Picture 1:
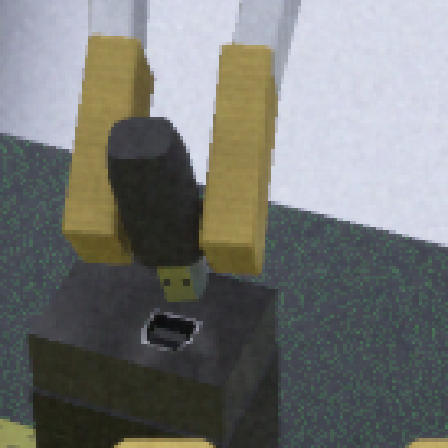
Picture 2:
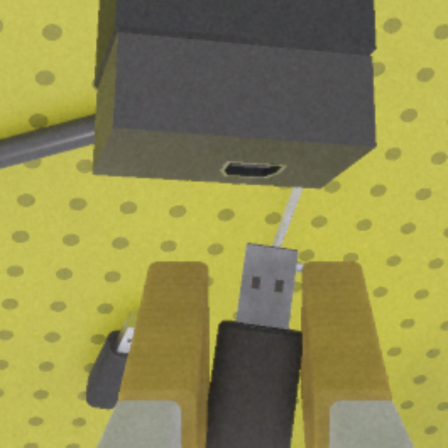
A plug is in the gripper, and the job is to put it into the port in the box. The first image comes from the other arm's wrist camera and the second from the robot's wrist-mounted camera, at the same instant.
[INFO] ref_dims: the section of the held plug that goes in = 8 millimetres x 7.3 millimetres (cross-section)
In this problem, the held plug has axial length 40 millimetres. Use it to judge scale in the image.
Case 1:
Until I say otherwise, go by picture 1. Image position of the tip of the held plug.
(185,285)
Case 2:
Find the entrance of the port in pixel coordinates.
(168,332)
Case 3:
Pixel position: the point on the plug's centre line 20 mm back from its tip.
(163,214)
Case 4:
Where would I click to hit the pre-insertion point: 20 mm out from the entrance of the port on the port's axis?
(165,252)
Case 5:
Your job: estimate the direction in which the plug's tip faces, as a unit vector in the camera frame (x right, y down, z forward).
[0.14, 0.70, 0.70]
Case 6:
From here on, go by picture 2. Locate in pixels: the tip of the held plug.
(272,246)
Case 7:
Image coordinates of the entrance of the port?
(250,170)
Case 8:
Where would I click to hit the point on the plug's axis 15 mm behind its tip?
(259,346)
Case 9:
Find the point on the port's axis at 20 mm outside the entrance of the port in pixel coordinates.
(250,298)
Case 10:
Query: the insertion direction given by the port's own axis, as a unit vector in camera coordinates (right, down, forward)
[0.00, -0.93, 0.37]
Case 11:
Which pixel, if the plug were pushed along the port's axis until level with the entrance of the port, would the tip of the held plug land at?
(272,170)
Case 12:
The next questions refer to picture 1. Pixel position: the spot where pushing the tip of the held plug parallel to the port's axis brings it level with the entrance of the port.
(186,333)
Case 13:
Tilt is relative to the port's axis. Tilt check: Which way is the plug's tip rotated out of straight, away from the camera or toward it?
The tip is rotated 7° away from the camera.
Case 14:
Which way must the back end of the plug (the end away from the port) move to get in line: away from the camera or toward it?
Away from the camera
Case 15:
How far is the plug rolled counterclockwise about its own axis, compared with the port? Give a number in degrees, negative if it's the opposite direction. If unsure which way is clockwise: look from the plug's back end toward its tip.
14
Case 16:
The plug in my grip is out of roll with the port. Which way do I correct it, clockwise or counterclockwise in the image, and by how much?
Clockwise, by 14°.
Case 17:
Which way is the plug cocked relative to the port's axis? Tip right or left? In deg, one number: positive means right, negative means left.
9
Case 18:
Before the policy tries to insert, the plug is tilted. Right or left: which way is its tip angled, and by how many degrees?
Right, 9 degrees
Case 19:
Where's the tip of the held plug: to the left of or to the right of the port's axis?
right
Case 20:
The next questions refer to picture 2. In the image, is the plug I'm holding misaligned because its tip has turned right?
Yes
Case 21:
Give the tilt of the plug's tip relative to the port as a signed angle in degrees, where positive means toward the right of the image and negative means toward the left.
+8°
